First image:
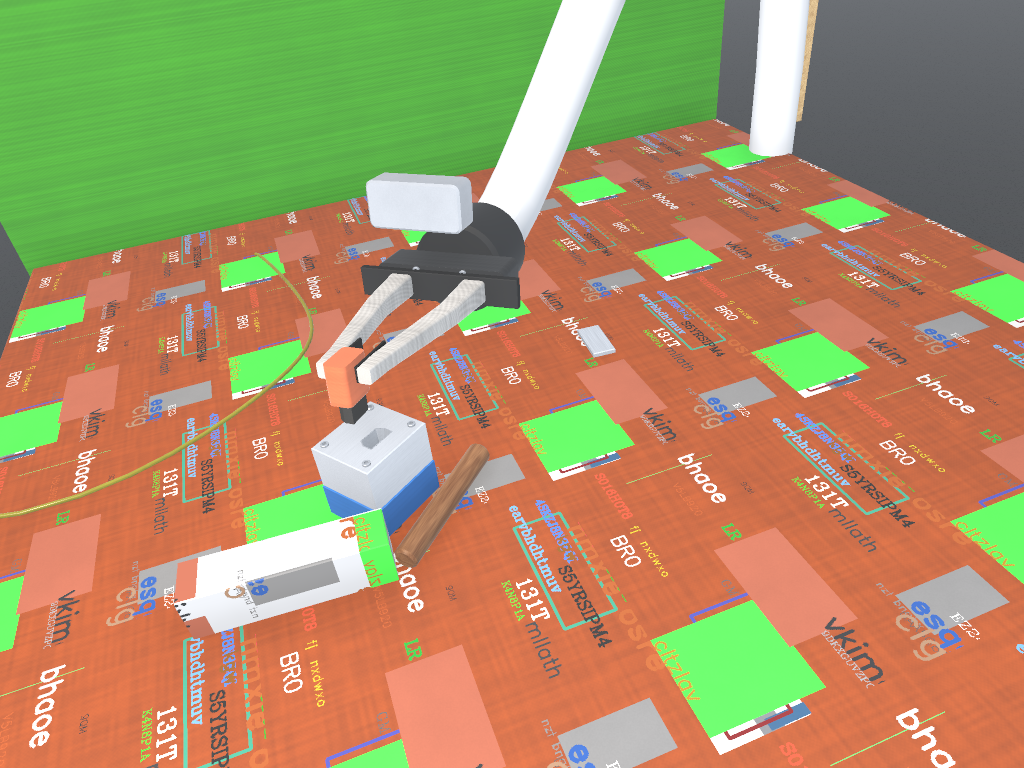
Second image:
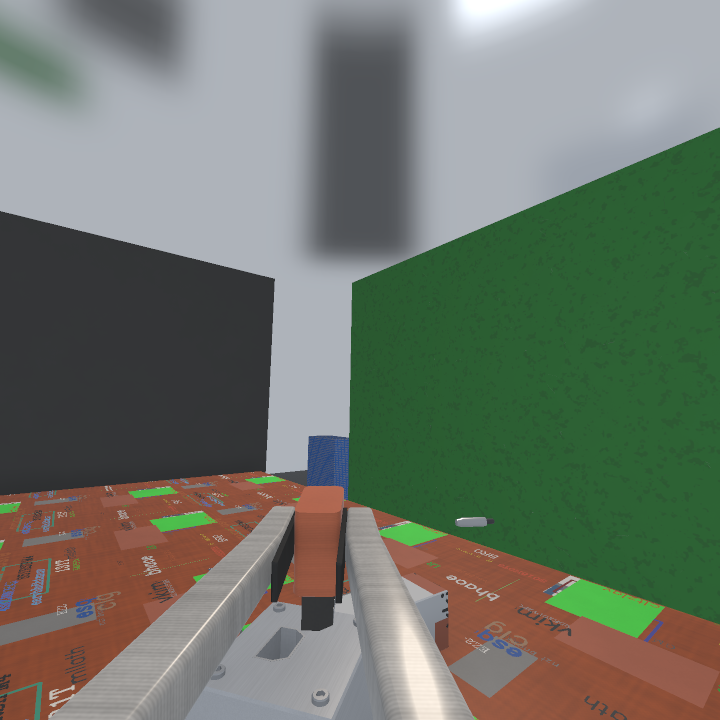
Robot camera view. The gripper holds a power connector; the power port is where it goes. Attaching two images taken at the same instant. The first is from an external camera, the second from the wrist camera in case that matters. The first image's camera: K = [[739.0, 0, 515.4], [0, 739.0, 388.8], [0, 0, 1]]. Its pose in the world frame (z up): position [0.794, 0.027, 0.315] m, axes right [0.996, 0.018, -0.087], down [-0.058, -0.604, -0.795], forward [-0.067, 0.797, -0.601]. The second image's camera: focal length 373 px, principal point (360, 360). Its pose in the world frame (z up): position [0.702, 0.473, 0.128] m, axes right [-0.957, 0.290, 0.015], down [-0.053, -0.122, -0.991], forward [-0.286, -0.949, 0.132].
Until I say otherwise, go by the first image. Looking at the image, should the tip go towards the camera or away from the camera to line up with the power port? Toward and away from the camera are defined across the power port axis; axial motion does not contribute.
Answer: towards
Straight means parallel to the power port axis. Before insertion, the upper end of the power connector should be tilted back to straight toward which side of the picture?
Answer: Left
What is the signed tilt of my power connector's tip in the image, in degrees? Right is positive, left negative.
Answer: -5°
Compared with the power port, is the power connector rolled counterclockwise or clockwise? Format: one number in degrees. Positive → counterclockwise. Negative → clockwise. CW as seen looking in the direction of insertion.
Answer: 16
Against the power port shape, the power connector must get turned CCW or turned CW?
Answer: CW
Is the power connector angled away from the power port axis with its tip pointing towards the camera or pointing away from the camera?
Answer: towards
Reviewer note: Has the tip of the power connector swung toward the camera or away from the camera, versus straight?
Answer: The tip has swung 6° toward the camera.
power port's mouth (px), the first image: (374, 437)
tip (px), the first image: (354, 416)
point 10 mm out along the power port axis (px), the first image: (371, 423)
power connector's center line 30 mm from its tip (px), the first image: (345, 368)
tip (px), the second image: (319, 612)
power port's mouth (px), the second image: (282, 643)
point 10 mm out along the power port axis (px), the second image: (283, 610)
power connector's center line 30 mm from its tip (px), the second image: (320, 519)
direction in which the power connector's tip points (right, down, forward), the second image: [-0.01, 1.00, 0.00]
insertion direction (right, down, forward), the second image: [-0.02, 0.99, -0.13]
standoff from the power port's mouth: 11.0 mm
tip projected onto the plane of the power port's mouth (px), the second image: (318, 650)
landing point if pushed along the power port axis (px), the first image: (358, 431)
